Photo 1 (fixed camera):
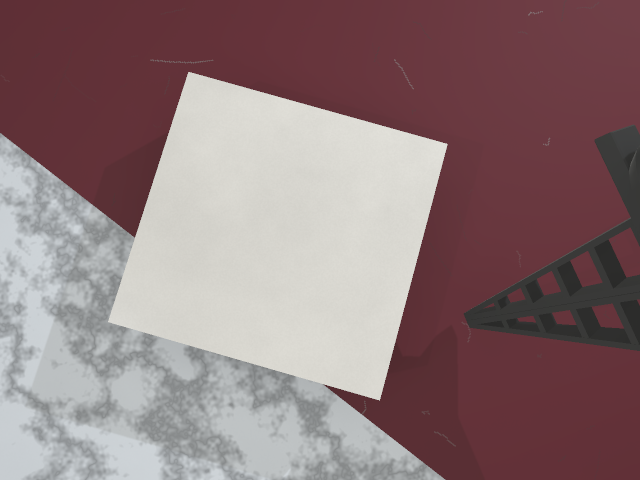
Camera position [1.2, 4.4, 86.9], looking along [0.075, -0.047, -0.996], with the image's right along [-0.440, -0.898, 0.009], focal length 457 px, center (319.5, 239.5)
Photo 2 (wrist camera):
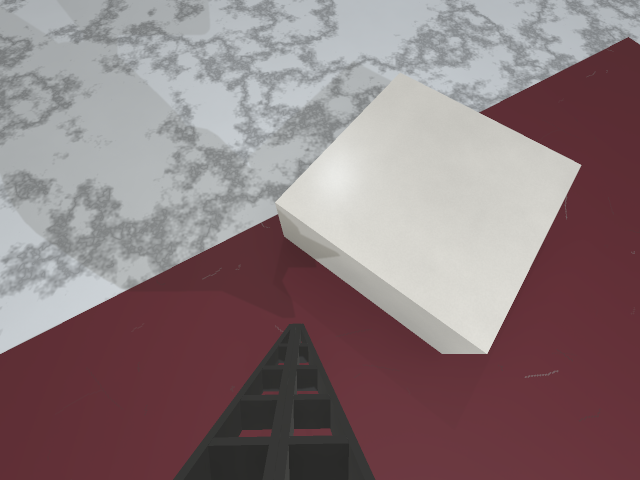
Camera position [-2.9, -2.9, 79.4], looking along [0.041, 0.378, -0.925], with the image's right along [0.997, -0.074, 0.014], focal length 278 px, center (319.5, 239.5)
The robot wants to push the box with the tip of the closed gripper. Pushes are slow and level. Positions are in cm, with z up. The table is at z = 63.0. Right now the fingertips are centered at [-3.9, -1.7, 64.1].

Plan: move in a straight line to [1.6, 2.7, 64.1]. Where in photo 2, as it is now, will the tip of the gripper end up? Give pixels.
[385, 244]

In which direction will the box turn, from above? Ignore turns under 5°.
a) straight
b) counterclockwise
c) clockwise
a

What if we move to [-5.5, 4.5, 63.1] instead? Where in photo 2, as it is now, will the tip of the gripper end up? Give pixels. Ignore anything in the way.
[267, 231]

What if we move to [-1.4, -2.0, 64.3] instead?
[344, 332]
